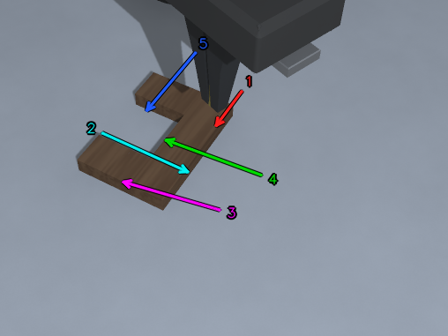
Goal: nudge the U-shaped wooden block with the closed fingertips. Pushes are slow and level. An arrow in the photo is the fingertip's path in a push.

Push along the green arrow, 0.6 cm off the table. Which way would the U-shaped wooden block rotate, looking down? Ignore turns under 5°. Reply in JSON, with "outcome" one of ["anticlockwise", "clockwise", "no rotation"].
{"outcome": "no rotation"}
